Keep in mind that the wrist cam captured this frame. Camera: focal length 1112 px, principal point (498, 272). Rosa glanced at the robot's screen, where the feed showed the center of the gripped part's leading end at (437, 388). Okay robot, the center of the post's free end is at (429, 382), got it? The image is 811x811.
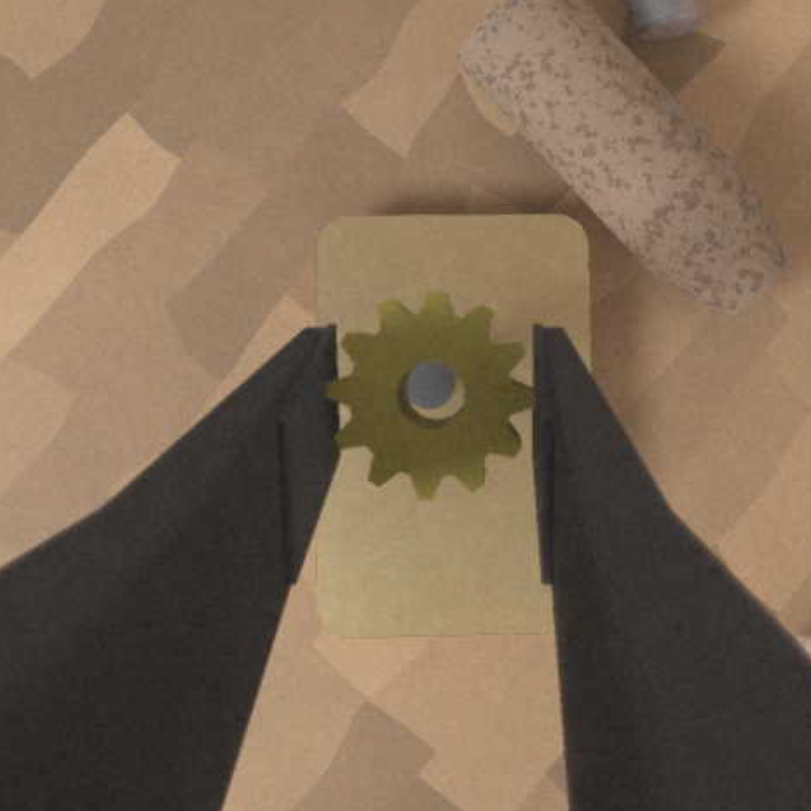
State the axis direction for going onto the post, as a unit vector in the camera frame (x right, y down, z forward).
[-0.04, 0.07, 1.00]
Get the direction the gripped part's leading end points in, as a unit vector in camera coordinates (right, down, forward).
[0.00, 0.05, 1.00]
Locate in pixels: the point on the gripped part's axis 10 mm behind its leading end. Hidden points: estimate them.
(432, 393)
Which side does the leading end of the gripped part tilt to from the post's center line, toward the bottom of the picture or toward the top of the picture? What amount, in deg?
Up, 1°
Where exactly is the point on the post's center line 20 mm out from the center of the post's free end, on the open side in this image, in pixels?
(425, 387)
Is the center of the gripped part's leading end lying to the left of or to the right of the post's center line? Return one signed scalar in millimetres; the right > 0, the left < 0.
1.3
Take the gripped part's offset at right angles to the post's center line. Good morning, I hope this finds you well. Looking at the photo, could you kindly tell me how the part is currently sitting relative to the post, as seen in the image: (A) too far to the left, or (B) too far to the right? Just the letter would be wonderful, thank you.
B
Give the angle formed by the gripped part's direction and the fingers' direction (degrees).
16°
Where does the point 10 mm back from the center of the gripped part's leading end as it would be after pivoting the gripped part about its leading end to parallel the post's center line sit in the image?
(435, 391)
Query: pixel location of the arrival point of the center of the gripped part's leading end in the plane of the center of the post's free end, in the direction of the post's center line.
(438, 385)
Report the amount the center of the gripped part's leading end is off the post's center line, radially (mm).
1.3 mm
